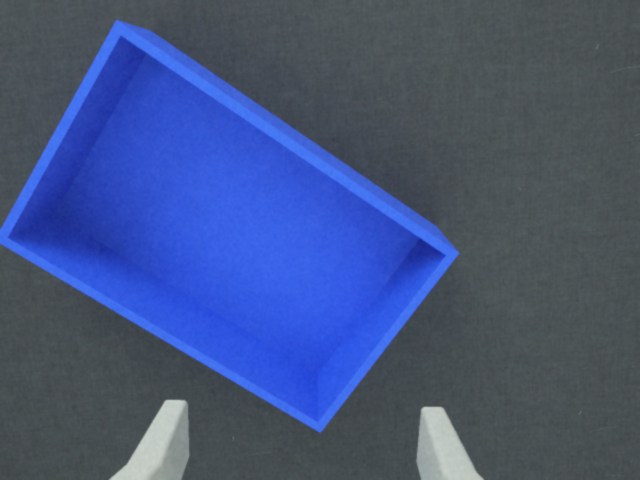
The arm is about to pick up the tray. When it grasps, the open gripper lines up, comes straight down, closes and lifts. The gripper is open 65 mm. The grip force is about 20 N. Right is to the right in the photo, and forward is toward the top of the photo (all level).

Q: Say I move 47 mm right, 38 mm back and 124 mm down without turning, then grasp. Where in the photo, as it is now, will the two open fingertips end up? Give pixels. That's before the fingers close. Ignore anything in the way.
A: (338, 353) and (465, 356)

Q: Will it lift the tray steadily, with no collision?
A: No.

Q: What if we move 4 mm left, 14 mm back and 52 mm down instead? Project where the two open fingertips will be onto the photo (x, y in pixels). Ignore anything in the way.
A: (210, 383) and (383, 388)

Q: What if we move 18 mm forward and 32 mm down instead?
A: (205, 324) and (404, 330)

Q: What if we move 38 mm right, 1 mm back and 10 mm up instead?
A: (324, 454) and (567, 460)
